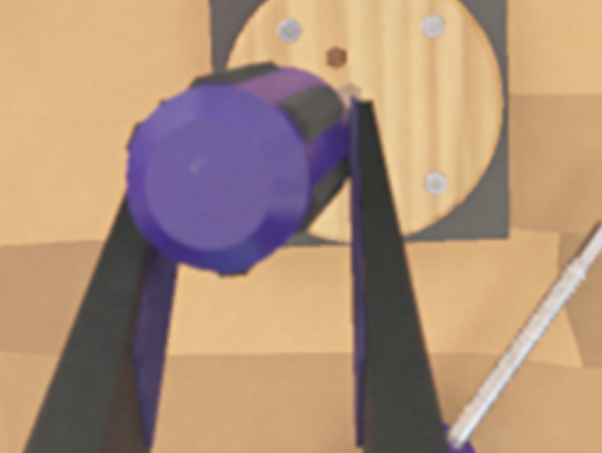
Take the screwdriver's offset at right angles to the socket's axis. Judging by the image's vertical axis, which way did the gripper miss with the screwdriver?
Down
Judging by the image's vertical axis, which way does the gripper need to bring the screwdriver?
Up
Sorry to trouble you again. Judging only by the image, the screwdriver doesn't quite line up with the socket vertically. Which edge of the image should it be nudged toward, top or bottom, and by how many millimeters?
Top, 1 mm
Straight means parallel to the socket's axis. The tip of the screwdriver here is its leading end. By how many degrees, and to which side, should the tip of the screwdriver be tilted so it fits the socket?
11.0° to the left
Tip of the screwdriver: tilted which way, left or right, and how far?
11.0° to the right
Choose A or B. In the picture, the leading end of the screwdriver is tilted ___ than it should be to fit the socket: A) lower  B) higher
A
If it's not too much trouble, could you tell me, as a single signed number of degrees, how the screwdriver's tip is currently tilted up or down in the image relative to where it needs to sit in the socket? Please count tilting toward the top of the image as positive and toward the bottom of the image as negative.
-4.7°
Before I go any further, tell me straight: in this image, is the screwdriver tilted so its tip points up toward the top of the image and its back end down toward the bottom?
No
